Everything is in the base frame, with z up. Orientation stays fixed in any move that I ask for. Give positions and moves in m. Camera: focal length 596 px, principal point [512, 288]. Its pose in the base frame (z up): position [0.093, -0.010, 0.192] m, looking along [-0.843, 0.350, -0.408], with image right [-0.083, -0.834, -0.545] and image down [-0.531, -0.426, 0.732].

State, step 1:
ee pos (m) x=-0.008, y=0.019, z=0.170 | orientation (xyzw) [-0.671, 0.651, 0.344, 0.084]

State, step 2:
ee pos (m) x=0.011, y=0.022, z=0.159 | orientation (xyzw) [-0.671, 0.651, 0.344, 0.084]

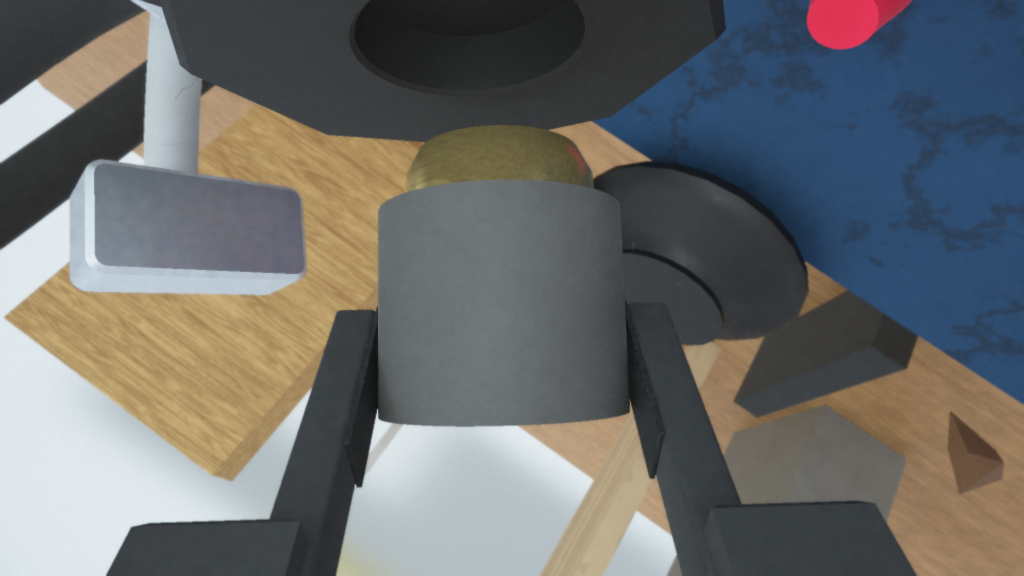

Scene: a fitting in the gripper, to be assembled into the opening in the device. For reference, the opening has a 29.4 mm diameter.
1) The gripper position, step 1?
x=-0.008, y=0.019, z=0.170
